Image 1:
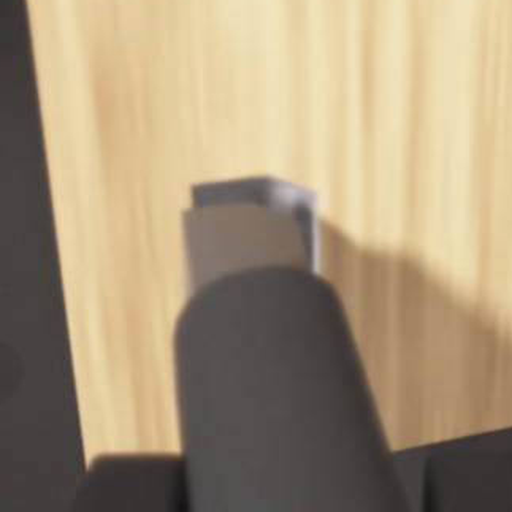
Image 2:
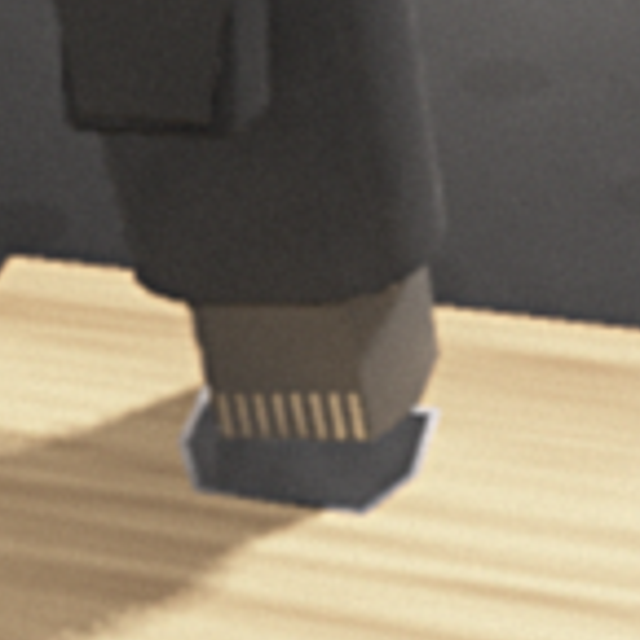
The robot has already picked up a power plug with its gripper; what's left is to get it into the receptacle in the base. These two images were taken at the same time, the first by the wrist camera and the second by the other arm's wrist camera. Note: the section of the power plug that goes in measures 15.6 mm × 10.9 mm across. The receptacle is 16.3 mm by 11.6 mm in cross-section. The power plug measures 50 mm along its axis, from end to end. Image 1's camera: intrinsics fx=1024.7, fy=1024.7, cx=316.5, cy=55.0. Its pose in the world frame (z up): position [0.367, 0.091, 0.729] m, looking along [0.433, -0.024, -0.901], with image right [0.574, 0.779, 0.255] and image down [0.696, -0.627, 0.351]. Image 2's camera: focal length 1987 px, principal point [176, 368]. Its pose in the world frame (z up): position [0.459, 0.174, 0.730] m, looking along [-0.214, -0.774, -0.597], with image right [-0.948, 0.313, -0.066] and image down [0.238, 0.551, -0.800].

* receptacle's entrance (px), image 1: [257, 252]
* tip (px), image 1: [238, 265]
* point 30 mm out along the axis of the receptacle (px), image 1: [339, 463]
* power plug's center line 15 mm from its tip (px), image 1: [264, 383]
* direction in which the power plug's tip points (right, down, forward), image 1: [-0.21, -0.50, 0.84]
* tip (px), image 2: [316, 397]
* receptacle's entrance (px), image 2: [300, 447]
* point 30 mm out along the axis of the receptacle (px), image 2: [286, 70]
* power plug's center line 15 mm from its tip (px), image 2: [279, 212]
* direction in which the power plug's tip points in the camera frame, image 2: [0.20, 0.84, 0.51]
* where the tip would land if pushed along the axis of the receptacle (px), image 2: [317, 427]
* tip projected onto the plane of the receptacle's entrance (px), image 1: [233, 250]

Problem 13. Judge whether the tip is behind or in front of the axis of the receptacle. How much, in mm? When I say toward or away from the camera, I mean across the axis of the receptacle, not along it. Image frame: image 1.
1 mm in front

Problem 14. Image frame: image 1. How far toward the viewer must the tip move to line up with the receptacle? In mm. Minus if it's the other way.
-1

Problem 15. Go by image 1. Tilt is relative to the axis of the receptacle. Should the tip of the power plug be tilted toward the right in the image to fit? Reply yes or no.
no

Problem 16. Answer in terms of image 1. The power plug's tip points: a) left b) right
b

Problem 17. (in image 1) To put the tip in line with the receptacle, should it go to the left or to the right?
right

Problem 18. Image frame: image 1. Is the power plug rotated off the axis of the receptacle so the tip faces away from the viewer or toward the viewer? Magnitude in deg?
8° toward
